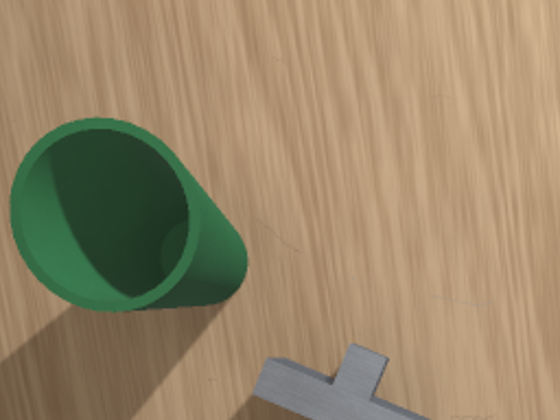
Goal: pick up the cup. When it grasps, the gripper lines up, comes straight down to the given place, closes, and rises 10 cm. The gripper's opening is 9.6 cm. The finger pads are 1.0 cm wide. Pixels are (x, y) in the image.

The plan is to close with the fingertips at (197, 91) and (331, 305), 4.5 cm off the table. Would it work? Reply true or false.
false
